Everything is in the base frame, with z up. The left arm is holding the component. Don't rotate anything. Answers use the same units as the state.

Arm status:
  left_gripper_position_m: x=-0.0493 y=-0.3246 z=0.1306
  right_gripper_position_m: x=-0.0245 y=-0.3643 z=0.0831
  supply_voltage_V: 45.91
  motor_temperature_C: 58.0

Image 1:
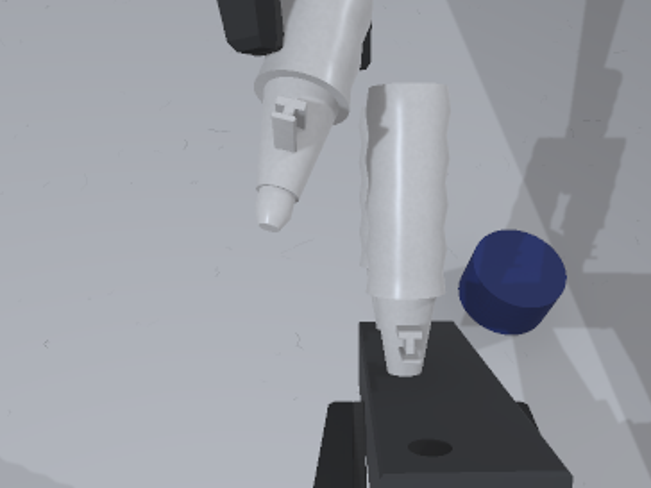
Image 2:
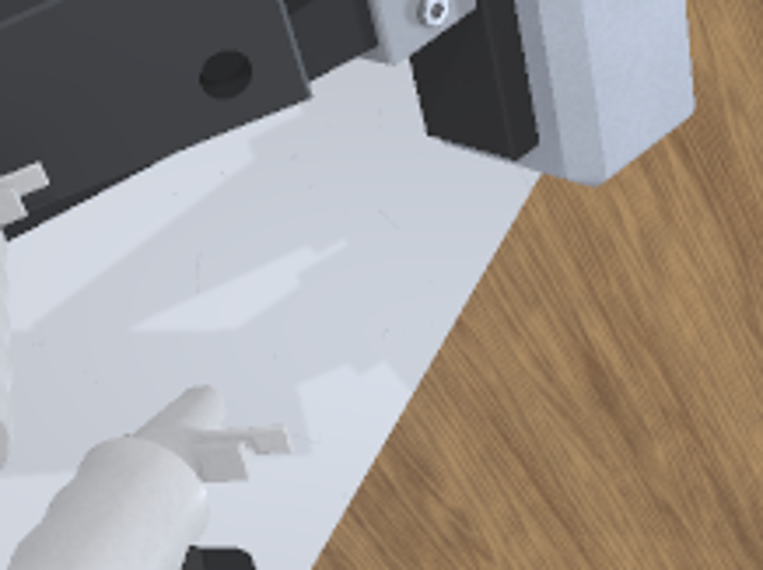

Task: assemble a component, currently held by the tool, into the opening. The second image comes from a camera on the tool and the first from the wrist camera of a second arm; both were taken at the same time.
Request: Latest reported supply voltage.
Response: 45.91 V
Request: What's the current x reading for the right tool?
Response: -0.0245
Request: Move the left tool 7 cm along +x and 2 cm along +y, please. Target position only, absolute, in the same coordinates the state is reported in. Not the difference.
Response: x=0.0207 y=-0.3046 z=0.1306
